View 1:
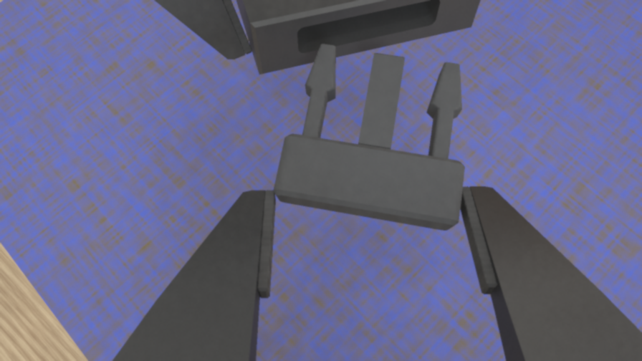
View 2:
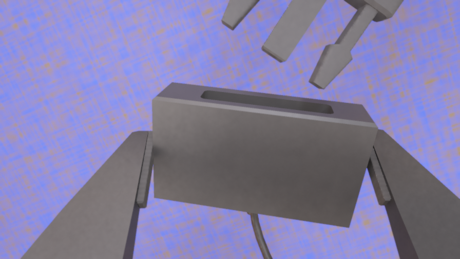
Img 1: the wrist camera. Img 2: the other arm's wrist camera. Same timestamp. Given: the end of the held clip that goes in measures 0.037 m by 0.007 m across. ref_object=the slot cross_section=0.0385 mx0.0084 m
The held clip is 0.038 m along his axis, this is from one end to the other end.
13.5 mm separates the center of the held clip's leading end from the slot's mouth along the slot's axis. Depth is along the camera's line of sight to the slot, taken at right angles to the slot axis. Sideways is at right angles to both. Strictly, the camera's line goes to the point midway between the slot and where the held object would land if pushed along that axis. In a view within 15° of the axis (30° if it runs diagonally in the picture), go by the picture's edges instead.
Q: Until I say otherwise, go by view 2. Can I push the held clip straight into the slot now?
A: Not yet. Tilt the held clip's tail end 26 degrees to the left and 18 degrees nearer to the camera, pivoting on its leading end. Roll it 2 degrees clockwise, as seen from its tail end. Then guide it straight in.

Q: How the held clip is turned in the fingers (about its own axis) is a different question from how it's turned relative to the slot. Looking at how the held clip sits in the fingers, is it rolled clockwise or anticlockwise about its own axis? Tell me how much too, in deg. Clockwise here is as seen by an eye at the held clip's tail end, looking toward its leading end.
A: Anticlockwise, 2 degrees

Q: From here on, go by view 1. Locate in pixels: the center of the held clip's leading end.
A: (388,61)

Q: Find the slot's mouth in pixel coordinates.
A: (369,26)

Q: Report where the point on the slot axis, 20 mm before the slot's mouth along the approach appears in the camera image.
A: (397,81)

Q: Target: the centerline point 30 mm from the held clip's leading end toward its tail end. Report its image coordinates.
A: (368,177)

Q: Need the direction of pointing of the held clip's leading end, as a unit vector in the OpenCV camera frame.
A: [0.18, -0.95, 0.24]

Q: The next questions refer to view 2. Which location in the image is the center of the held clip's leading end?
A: (272,55)

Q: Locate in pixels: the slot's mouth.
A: (266,101)

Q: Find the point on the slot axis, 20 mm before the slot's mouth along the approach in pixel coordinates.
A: (275,31)

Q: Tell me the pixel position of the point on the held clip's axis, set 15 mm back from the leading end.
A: (303,7)

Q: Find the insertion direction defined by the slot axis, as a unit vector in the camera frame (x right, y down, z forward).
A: [-0.08, 0.91, 0.42]

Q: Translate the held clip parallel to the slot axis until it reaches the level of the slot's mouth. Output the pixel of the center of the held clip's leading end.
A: (266,102)

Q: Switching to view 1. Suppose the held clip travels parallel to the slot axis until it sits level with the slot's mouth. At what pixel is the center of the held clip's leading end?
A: (369,25)
